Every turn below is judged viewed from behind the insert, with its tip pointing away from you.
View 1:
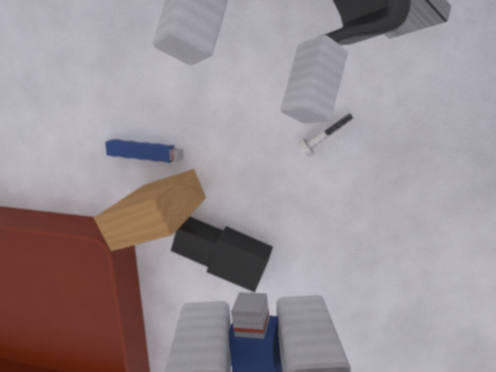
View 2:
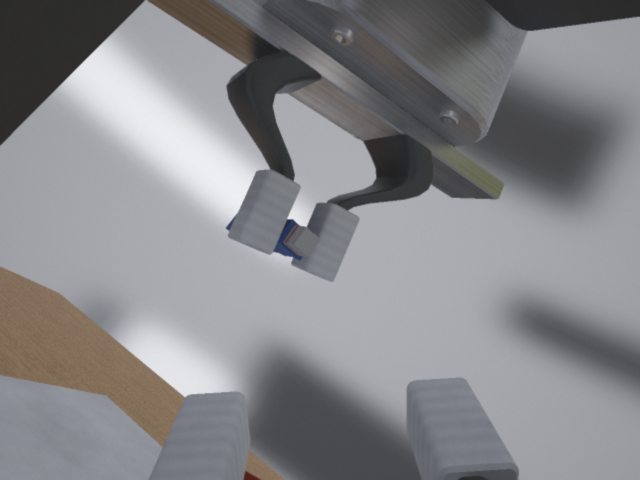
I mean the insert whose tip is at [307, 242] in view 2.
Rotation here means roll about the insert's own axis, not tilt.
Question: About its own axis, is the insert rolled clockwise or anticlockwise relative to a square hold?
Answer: anticlockwise
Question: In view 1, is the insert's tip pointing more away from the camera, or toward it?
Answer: toward
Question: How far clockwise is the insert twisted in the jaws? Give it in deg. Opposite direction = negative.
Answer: -15
